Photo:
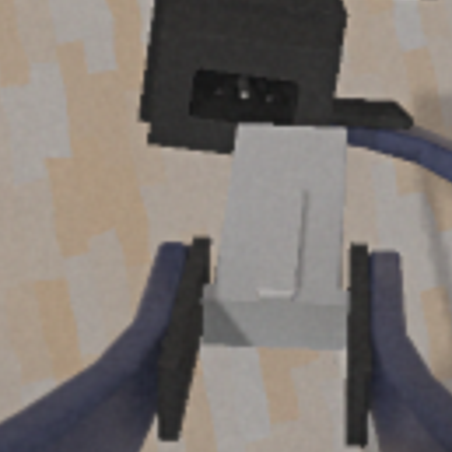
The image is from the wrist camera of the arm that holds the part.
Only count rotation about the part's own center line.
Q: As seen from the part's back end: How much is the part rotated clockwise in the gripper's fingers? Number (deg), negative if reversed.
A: 0
